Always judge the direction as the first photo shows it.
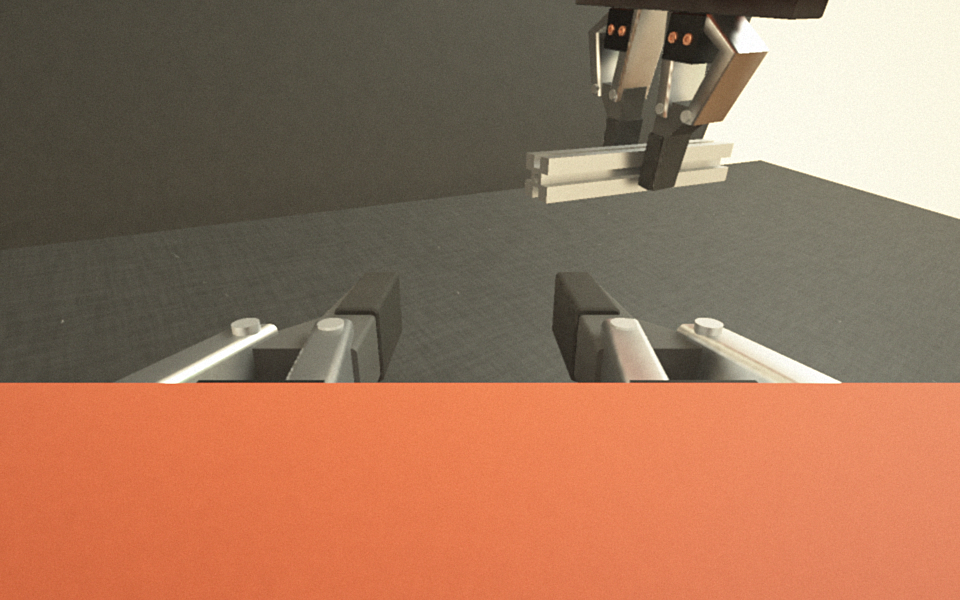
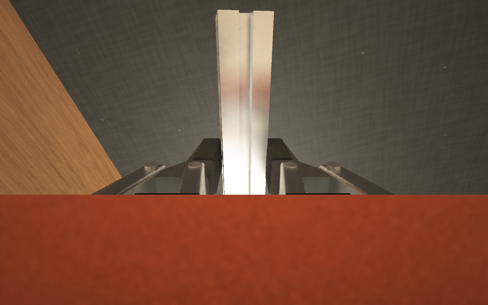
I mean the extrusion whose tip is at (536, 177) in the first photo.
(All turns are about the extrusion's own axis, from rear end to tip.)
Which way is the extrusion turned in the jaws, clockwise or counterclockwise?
Counterclockwise
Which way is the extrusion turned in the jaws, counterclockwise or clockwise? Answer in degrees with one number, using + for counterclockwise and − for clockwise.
8.7
